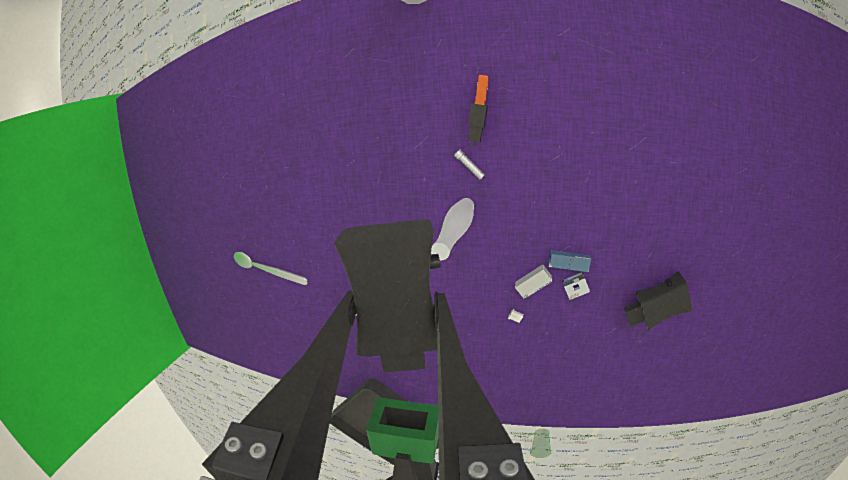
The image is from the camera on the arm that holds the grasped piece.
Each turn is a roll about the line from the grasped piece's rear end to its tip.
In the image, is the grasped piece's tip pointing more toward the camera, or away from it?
Away
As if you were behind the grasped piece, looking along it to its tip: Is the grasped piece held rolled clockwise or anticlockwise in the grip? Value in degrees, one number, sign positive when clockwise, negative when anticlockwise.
-3.4
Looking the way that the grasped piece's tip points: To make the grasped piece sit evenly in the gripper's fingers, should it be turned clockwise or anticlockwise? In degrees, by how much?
Clockwise, 3.4°
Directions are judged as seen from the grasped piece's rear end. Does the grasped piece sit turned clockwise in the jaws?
No
